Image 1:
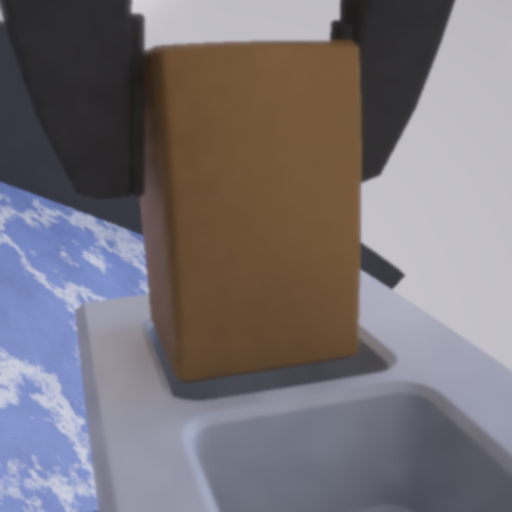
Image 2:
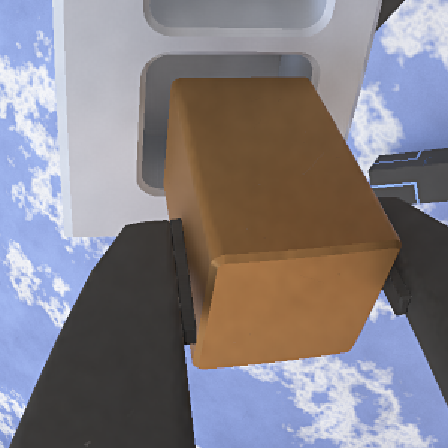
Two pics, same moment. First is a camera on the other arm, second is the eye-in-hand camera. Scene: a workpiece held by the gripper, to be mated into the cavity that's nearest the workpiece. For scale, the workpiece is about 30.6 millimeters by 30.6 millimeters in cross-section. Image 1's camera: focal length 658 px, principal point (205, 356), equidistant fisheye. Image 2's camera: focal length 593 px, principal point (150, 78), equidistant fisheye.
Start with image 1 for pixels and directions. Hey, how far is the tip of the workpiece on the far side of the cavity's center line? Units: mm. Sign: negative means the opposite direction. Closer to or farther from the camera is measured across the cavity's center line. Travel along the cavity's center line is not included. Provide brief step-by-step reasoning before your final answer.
Image 1: leading end at (247, 337), cavity at (259, 339)
Image 2: leading end at (234, 134), cavity at (226, 129)
Let g be the gap along the axis, d the offset away from image 1's camera, and s the offset to the right in image 1
s ≈ -2.3 mm
In image 1 it looks 0.4 mm out along the axis: 0.92 g + 0.39 d = 0.4
In image 2 it looks 1.4 mm across the axis (right is positive): -0.6 d - 0.8 s = 1.4
Solving: g = 0.1 mm, d = 0.7 mm
Answer: 0.7
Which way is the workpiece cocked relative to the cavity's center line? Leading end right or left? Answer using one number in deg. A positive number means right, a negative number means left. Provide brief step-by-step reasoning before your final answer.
Leading end at (247, 337)
50 mm back along its center line: (233, 46)
If it were straight, that would be at (233, 46)
The difference has a component of 0.2 px left
At about 6.32 px/mm, that's 0.2 / 6.32 = 0.0 mm
Its rear end leans asin(0.0 / 50) = 0° that way
Answer: 0
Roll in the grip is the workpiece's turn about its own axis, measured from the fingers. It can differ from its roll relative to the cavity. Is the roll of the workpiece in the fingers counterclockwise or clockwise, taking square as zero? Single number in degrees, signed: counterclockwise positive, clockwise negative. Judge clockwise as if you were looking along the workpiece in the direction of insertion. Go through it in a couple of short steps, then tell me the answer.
Across its leading end, its midline runs from (167, 348) to (322, 326)
Square in the fingers, that would run from (169, 351) to (319, 324)
So it's rolled about 6° clockwise
Answer: -6
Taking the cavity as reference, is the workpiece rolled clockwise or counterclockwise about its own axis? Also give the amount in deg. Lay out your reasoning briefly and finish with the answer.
Across its leading end, its midline runs from (167, 348) to (322, 326)
Matched to the cavity, that would run from (167, 348) to (322, 326)
So it's rolled about 0°
Answer: 0 deg
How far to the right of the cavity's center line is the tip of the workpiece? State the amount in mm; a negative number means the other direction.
-2.3
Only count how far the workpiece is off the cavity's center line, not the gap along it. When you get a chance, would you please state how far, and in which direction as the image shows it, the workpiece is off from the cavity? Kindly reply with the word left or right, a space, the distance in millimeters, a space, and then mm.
left 2.3 mm
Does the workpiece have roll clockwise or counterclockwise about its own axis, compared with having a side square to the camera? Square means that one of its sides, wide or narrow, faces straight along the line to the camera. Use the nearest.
Counterclockwise
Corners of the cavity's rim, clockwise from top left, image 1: (144, 318), (317, 296), (399, 365), (177, 400)
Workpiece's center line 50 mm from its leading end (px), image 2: (294, 315)
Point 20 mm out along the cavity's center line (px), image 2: (245, 189)
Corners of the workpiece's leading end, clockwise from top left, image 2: (175, 79), (306, 78), (284, 180), (166, 184)
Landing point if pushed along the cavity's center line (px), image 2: (234, 133)
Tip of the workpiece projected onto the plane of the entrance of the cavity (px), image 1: (247, 338)
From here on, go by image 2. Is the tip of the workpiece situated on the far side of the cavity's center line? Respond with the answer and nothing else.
Yes
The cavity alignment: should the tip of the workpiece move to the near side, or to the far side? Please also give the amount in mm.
Near side, 1.9 mm
